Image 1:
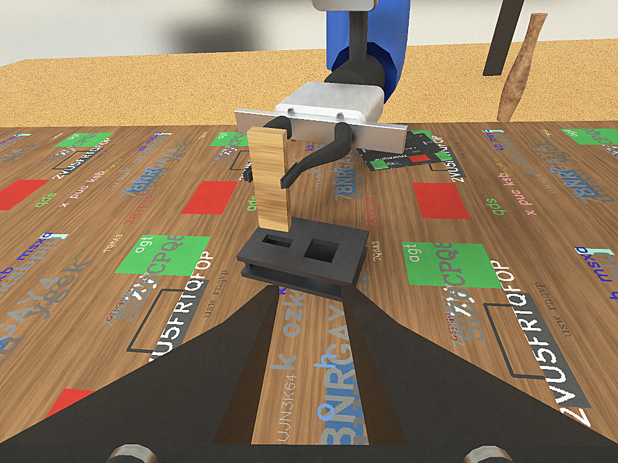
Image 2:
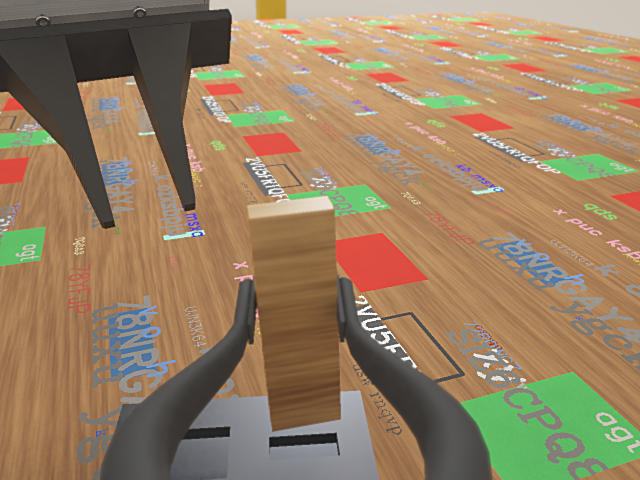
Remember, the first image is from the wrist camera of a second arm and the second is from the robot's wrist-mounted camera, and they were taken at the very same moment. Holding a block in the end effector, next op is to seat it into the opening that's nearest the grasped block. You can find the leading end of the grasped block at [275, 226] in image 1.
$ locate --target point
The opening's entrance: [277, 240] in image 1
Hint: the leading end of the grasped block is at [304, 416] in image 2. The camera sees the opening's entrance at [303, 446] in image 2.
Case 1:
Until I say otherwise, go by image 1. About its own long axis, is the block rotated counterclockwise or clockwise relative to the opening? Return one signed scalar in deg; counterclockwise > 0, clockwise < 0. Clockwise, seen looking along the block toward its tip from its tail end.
6.1
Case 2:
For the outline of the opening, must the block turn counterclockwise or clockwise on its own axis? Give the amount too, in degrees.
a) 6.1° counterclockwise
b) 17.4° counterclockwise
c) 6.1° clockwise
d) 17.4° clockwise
c
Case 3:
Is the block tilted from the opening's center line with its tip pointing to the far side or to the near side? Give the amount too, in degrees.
1.2° to the far side
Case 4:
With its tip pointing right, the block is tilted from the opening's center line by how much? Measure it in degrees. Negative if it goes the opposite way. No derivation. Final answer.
-2.5
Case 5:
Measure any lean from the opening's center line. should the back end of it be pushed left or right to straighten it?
left
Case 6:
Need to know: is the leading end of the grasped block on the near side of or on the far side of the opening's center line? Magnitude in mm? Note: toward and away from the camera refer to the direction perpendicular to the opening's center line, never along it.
0.4 mm to the far side
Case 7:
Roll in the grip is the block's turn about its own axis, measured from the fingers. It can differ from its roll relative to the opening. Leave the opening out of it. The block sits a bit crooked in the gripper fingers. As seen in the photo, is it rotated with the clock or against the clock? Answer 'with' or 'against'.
against
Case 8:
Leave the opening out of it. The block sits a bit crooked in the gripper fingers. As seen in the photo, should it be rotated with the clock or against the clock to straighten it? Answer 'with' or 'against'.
with
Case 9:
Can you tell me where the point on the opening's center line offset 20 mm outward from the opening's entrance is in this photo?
[274, 214]
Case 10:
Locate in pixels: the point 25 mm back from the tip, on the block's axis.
[272, 191]
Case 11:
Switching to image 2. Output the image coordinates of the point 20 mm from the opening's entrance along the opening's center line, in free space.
[303, 389]
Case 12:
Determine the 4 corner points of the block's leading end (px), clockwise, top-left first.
[269, 412], [335, 401], [341, 420], [272, 432]
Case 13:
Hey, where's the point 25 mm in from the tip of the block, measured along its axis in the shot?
[299, 338]
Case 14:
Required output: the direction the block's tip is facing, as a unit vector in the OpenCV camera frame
[0.04, 0.88, 0.48]
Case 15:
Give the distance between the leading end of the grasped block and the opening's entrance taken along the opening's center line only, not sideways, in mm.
11.1
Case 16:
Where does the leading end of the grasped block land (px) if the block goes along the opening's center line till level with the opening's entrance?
[304, 447]
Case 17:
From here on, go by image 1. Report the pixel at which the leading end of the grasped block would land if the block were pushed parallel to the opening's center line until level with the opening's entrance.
[277, 240]
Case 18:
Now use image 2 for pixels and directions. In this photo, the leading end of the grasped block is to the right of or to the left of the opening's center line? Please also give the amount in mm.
0.3 mm right
